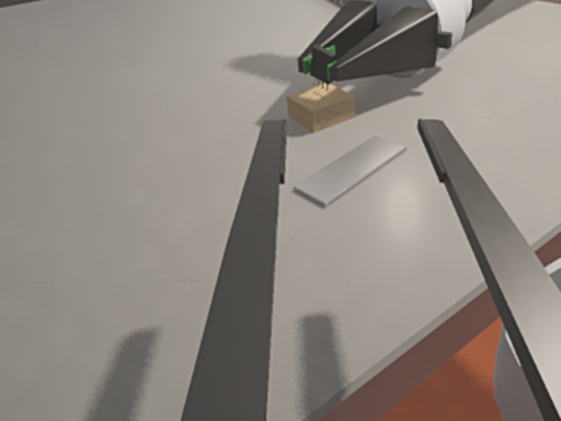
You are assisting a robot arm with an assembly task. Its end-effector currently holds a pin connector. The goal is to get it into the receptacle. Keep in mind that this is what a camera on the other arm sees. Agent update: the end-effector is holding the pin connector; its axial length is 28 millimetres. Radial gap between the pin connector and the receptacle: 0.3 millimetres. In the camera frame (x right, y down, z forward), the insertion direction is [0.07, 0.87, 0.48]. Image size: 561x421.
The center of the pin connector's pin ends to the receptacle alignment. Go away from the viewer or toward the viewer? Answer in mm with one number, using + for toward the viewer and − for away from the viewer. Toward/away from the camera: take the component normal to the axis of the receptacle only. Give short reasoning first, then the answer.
Leading end at (320, 87), receptacle at (318, 94)
Gap along the axis ≈ 7.3 mm
Pushed straight in, it lands at (320, 97)
Its miss has a component of 2.8 px toward the viewer
Scale that way ≈ 0.65 px/mm
Offset = 2.8 / 0.65 = 4.3 mm
Final answer: -4.3

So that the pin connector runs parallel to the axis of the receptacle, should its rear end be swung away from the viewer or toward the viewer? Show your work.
If it were straight, the pin connector would be seen about 66° from end-on
It's seen about 54° from end-on
Its rear end leans 66 - 54 = 12° toward the viewer, so its leading end points away from the viewer
Final answer: away
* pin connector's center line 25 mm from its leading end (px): (323, 53)
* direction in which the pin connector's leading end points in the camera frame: [-0.08, 0.75, 0.66]
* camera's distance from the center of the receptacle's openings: 31.2 cm
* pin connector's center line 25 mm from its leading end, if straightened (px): (317, 49)
